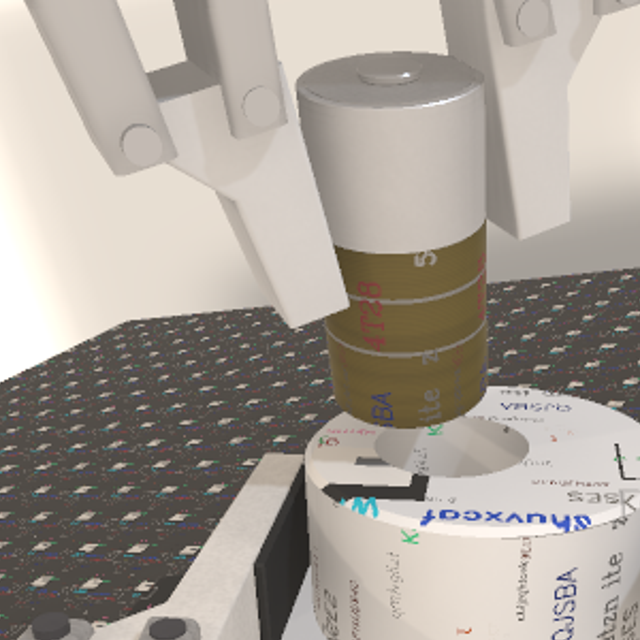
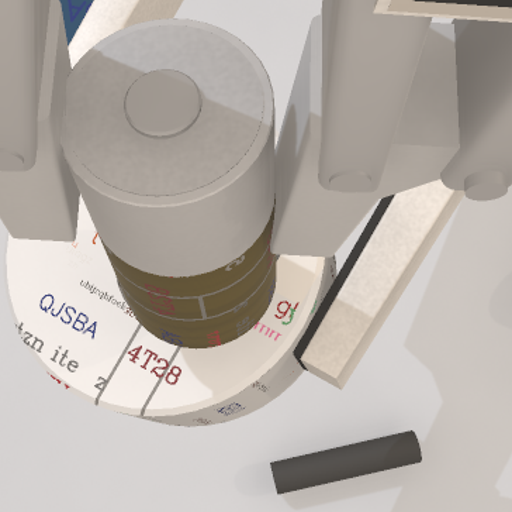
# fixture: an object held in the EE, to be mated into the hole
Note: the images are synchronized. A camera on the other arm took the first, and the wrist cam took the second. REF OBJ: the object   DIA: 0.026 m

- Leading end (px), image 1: [410, 386]
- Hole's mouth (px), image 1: [451, 444]
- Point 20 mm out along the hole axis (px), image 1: [453, 330]
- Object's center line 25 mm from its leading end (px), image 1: [401, 247]
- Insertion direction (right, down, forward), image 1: [-0.02, 0.89, 0.45]
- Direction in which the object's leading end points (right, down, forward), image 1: [0.02, 0.77, 0.64]
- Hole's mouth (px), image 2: [184, 260]
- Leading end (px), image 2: [199, 277]
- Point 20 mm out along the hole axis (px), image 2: [154, 230]
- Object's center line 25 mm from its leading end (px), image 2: [185, 207]
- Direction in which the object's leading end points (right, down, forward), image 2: [0.09, 0.35, 0.93]
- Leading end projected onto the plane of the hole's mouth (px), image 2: [211, 288]
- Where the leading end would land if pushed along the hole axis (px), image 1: [411, 438]
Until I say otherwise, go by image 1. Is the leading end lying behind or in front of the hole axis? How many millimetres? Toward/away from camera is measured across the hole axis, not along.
3 mm behind
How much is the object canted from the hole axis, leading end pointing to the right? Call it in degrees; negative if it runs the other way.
2.5
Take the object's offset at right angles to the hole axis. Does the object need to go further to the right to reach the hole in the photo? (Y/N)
Y
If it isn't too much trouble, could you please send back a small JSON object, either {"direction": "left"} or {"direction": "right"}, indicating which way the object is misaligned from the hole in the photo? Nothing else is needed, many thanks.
{"direction": "left"}
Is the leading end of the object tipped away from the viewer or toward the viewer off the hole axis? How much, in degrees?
12.5° away
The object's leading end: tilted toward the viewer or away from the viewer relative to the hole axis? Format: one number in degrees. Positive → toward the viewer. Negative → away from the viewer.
-12.5
